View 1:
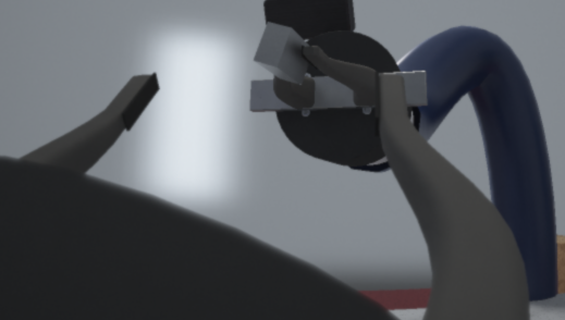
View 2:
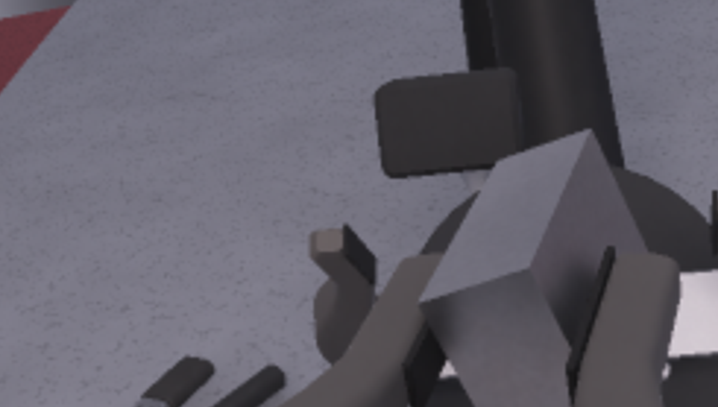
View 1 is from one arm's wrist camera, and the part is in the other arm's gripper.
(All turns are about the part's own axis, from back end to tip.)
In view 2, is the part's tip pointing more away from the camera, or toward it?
Away
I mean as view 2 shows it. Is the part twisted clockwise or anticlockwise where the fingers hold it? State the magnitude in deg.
19° anticlockwise
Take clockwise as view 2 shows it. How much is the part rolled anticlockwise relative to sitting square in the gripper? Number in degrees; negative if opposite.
19
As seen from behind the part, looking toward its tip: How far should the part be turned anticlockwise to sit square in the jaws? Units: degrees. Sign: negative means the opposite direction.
-19
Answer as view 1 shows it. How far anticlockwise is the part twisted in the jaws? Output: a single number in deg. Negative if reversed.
-19
